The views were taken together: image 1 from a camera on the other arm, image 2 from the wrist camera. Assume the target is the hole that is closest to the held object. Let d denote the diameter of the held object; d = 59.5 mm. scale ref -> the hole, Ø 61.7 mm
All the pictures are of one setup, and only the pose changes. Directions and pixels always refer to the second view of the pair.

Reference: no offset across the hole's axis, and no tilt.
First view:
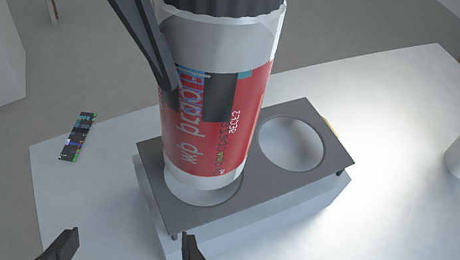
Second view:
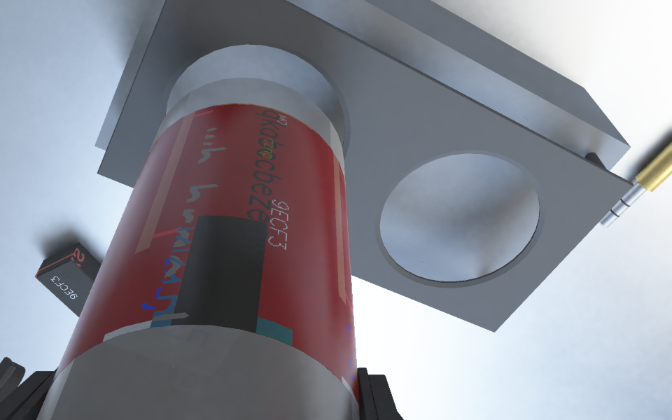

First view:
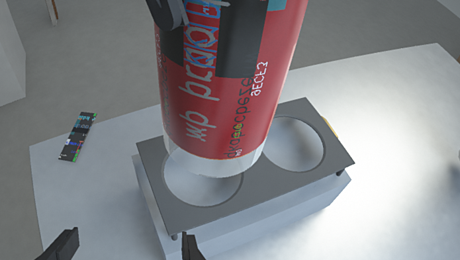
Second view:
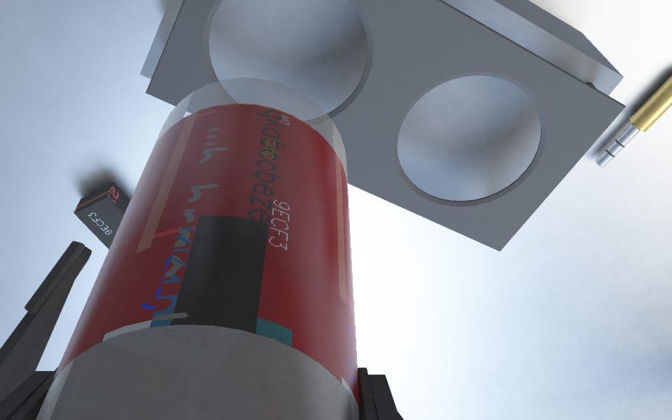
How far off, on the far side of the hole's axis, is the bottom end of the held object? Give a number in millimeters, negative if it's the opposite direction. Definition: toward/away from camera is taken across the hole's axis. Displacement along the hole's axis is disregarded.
+13
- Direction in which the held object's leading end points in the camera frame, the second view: [-0.02, -0.57, 0.82]

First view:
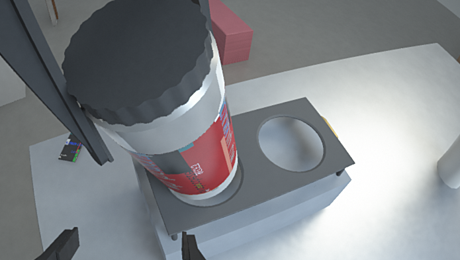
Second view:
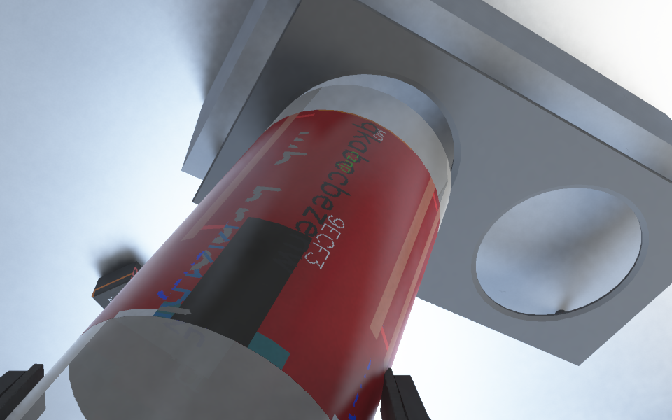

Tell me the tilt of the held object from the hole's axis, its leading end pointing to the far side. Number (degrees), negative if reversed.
+2

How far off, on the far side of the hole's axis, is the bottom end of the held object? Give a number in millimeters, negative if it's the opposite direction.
-4
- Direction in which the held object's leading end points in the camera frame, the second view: [0.31, -0.54, 0.78]
